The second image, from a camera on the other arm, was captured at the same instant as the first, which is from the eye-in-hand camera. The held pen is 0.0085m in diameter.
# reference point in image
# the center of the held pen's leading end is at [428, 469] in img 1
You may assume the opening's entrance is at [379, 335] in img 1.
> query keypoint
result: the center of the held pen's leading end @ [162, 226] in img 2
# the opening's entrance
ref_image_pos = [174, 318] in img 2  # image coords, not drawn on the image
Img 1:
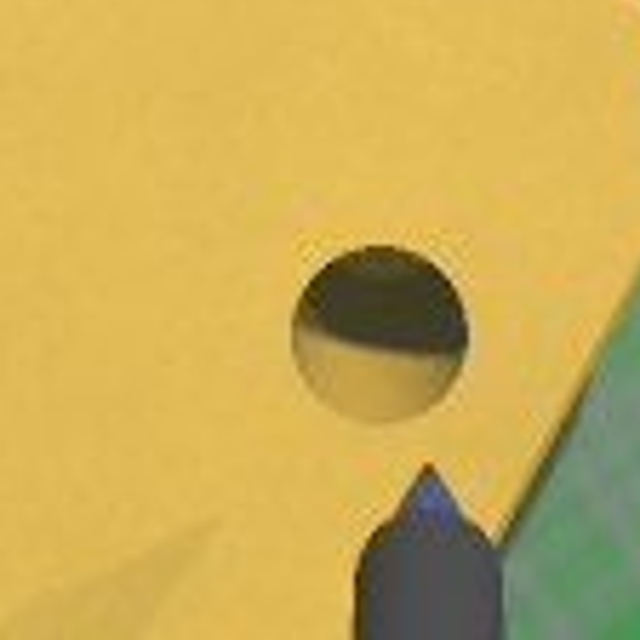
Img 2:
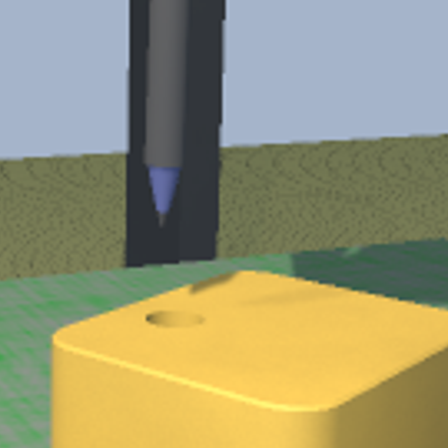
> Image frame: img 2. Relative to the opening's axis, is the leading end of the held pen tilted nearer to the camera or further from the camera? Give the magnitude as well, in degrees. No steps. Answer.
nearer, 2°
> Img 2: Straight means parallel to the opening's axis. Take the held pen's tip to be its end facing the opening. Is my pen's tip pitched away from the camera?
No.
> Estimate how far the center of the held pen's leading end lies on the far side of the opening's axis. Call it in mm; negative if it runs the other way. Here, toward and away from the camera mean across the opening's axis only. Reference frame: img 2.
1.0
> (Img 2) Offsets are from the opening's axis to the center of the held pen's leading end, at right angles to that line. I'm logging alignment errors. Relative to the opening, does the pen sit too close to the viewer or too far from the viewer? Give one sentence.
It sits too far from the viewer.
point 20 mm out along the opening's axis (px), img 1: [375, 461]
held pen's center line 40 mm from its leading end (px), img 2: [169, 37]
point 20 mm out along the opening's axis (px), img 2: [177, 227]
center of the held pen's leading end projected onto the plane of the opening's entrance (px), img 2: [160, 316]
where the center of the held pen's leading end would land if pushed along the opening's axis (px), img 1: [426, 343]
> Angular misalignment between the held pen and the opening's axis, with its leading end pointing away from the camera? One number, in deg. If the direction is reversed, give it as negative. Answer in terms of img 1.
-2
